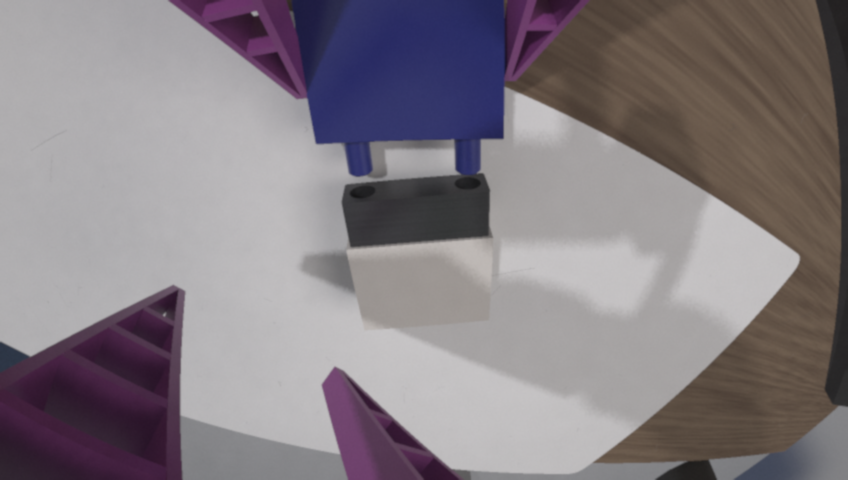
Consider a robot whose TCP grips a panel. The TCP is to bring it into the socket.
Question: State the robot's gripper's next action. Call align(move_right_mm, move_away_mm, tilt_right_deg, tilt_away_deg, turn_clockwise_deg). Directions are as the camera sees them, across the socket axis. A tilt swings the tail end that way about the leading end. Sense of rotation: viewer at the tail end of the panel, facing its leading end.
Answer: align(0.0, 0.1, 0, 0, -8)
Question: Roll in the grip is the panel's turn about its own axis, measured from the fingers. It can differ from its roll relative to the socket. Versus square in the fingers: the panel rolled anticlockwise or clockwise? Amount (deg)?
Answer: Clockwise, 8.8°
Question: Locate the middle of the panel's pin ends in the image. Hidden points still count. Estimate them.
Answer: [413, 170]
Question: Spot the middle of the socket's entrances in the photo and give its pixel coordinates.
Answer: [415, 187]
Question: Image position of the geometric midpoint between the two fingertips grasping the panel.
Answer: [405, 76]
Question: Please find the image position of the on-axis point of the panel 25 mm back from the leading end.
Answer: [407, 93]
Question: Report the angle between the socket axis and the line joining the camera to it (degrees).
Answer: 61.1°
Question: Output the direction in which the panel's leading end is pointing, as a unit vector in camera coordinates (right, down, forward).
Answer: [0.07, 0.80, 0.59]
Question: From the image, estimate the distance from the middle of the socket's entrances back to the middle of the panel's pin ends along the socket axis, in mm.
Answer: 6.0 mm
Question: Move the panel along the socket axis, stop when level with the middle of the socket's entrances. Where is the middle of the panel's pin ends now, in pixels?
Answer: [415, 187]
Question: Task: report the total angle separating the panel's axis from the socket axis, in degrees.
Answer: 0.0°
